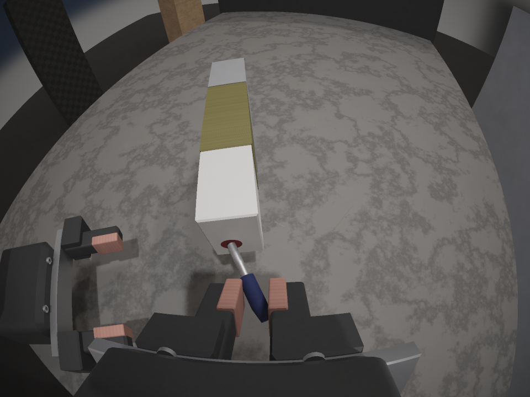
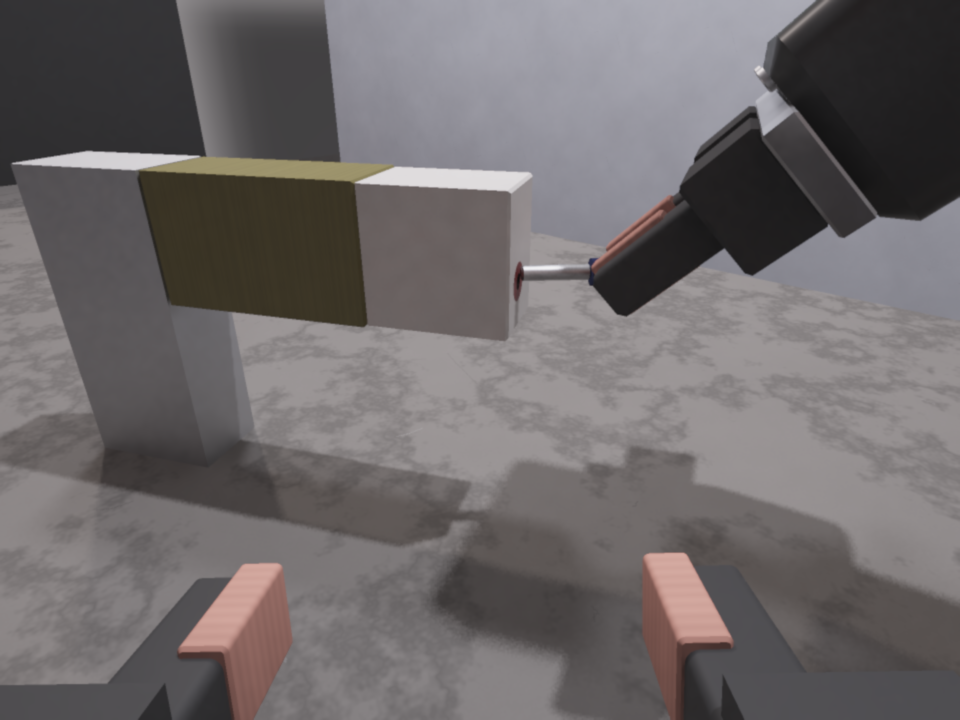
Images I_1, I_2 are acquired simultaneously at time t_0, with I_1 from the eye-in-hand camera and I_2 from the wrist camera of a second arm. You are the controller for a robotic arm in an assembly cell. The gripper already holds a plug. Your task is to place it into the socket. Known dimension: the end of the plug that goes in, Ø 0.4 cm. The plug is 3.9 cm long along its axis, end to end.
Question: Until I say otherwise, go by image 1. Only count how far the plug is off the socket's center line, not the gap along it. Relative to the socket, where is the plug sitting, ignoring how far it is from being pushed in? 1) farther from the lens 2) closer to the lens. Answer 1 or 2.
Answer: 2

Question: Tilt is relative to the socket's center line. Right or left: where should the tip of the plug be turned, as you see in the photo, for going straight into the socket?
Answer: right

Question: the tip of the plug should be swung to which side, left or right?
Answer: right

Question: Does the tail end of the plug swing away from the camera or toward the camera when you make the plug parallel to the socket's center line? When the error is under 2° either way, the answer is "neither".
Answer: away
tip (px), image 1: x=230, y=243
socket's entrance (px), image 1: x=231, y=244
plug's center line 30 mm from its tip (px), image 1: x=257, y=301
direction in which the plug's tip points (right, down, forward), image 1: [-0.42, -0.75, 0.51]
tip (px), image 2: x=520, y=273
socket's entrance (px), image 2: x=518, y=281
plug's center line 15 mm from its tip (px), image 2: x=578, y=272
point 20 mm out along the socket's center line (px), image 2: x=596, y=288
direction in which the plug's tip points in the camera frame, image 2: [-1.00, 0.03, -0.05]
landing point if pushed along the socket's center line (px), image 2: x=518, y=273
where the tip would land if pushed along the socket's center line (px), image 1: x=230, y=242

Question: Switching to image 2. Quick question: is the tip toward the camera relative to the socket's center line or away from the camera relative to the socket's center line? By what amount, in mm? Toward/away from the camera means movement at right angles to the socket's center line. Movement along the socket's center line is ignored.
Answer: toward, 0.7 mm

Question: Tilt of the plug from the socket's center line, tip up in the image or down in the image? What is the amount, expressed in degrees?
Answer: down, 6°

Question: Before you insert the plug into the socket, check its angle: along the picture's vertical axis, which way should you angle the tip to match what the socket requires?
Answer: Up
